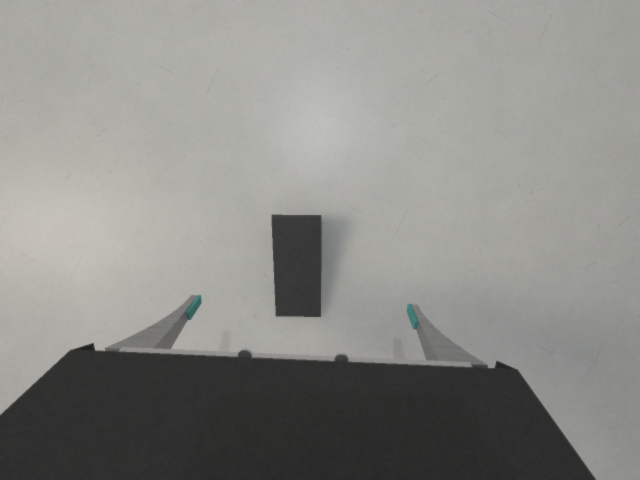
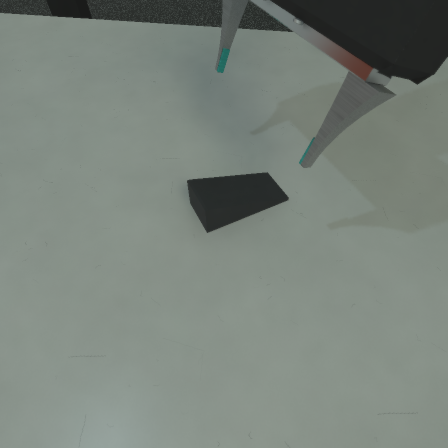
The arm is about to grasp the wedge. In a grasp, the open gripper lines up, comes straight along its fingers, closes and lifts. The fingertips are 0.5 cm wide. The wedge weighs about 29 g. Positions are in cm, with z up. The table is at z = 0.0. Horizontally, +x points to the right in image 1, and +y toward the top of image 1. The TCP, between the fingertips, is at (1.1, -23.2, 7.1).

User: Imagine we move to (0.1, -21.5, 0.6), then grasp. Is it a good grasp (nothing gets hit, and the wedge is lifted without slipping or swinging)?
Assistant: Yes
